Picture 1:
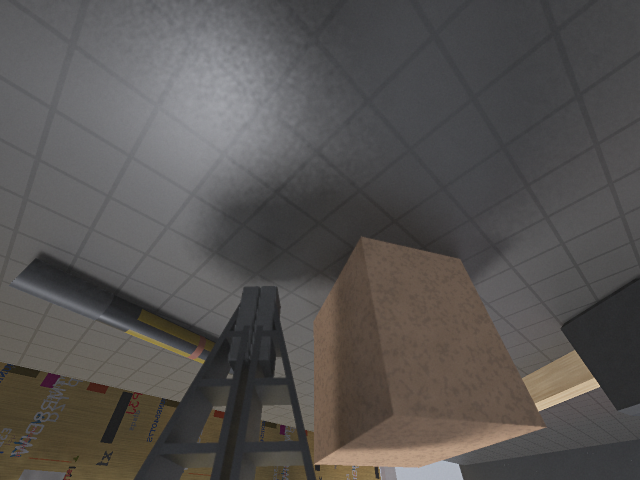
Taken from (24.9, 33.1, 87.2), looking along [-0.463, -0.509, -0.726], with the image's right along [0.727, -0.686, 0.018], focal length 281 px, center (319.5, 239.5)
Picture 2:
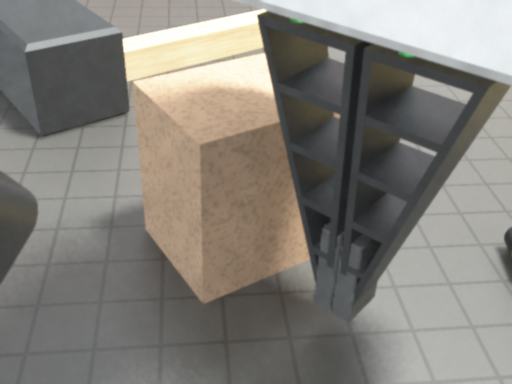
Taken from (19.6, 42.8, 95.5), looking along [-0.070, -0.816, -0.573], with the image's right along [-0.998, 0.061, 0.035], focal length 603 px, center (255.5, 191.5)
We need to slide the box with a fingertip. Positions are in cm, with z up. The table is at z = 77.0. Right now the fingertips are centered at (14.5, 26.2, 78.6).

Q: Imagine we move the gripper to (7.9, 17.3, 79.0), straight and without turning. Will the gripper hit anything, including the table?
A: Yes.

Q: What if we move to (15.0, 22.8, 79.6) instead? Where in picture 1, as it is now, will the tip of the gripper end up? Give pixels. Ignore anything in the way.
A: (314, 335)
